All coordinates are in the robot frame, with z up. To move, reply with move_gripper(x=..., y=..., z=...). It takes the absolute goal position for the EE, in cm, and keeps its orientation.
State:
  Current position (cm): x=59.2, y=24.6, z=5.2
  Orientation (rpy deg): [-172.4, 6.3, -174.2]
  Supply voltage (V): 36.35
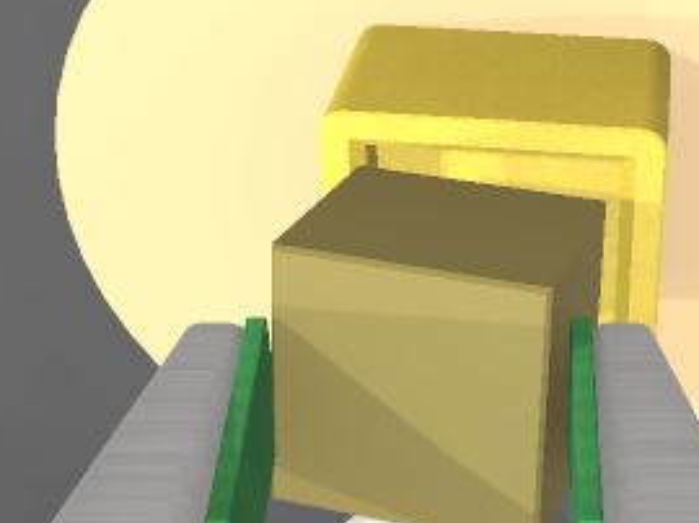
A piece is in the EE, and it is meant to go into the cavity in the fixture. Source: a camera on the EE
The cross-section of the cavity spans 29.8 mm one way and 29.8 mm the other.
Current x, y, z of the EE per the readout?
x=59.2, y=24.6, z=5.2
